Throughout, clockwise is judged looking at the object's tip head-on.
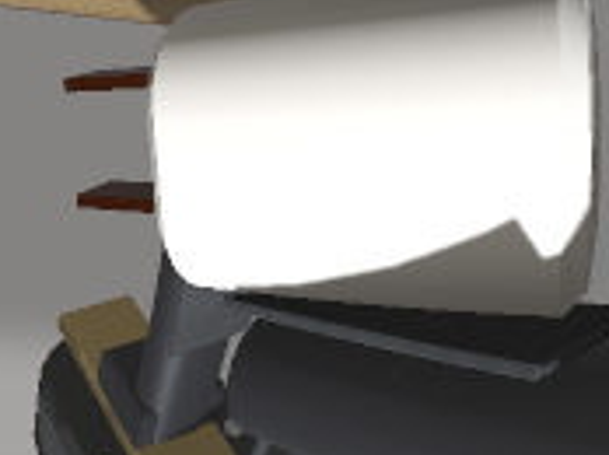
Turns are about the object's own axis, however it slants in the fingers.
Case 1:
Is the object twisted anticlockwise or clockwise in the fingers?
clockwise
